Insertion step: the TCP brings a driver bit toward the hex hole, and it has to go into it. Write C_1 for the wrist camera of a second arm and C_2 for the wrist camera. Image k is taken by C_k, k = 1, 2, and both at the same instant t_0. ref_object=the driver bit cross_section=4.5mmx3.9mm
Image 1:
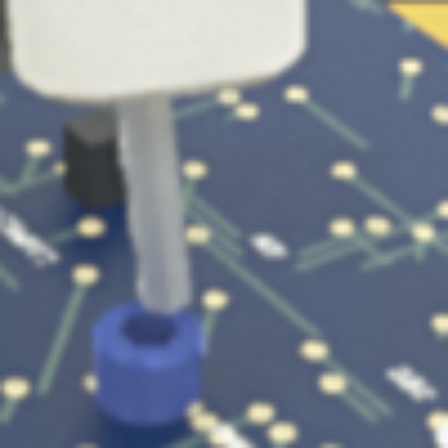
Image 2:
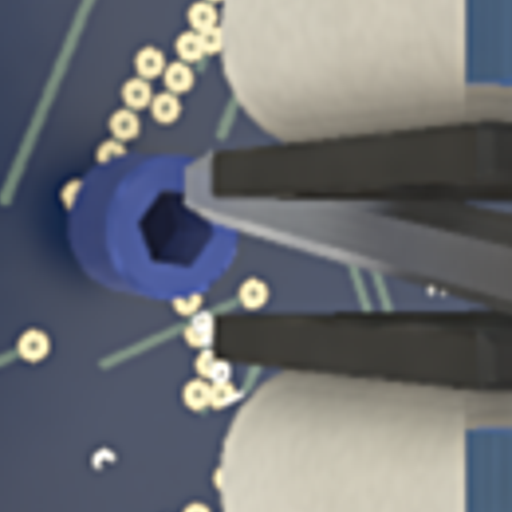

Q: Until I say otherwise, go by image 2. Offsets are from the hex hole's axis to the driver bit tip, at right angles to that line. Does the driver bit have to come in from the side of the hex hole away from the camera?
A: Yes
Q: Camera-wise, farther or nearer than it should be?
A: Farther
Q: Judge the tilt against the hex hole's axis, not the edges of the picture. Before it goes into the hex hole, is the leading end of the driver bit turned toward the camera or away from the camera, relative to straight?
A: away
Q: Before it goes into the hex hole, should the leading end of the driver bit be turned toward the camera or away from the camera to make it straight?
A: toward
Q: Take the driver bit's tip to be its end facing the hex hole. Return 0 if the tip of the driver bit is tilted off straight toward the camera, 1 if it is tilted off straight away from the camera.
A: 1
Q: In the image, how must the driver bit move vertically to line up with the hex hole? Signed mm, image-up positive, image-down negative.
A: -2.9 mm
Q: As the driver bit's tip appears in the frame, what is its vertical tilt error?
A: Tip tilted up
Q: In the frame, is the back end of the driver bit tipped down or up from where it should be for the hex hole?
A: down
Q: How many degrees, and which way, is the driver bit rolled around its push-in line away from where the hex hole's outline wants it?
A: 22.7° clockwise.
